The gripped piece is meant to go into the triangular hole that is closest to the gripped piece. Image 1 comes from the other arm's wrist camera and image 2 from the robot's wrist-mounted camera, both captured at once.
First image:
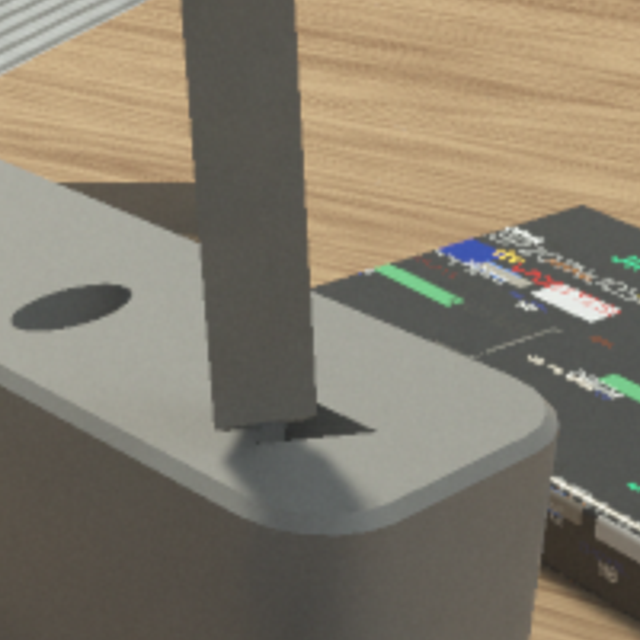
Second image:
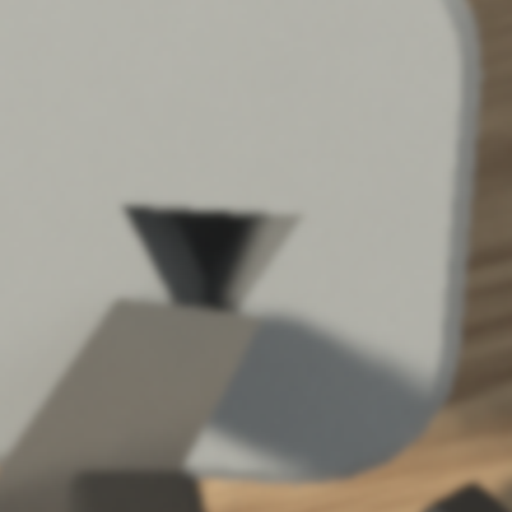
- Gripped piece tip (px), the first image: (259, 418)
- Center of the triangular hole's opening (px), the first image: (307, 421)
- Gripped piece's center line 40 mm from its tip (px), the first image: (233, 31)
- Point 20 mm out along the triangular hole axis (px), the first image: (317, 246)
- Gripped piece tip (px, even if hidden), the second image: (187, 345)
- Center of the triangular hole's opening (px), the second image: (208, 260)
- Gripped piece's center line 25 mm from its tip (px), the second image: (126, 448)
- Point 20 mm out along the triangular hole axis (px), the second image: (206, 339)
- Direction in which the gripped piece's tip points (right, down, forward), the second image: [0.21, -0.22, 0.95]
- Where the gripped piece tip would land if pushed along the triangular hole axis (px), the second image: (187, 337)
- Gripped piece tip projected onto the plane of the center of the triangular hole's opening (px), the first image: (258, 434)

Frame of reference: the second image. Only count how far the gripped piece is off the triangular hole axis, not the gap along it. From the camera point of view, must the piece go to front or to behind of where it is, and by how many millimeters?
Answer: To front, 6 mm

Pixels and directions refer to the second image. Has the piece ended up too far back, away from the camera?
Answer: Yes

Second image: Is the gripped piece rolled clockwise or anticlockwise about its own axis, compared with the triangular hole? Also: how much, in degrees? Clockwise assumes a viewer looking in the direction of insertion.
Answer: Clockwise, 2 degrees

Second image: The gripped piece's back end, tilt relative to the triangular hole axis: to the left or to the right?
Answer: Left

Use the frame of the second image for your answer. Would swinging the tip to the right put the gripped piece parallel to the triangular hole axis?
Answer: No

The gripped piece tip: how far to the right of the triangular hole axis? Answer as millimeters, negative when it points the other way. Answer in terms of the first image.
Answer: -5

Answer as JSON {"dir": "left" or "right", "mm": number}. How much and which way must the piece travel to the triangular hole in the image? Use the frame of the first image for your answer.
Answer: {"dir": "right", "mm": 5}
